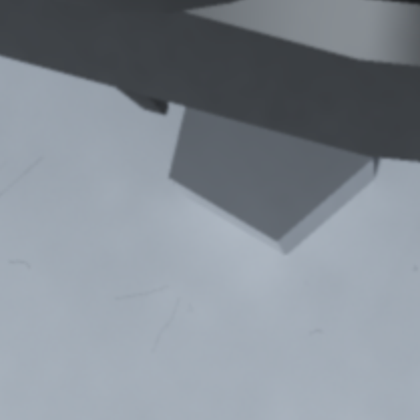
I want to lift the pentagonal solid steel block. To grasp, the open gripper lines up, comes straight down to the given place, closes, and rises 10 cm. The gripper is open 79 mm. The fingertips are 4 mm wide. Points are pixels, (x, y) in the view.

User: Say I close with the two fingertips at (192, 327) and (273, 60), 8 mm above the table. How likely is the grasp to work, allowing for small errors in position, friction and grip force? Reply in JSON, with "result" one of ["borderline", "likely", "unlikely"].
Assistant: {"result": "borderline"}
